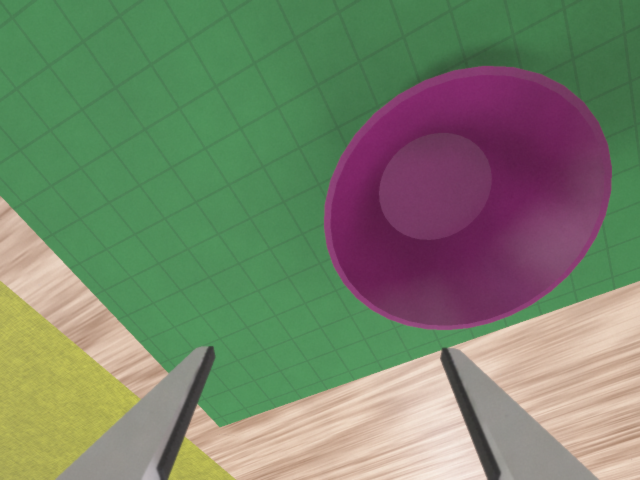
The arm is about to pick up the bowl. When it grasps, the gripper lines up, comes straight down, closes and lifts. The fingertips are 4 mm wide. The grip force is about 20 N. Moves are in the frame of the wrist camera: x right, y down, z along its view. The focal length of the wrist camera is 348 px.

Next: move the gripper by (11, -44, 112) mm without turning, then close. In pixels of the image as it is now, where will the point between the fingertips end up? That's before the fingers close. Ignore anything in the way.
(341, 215)

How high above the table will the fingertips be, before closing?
36 mm

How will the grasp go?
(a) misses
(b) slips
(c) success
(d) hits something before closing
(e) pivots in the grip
e
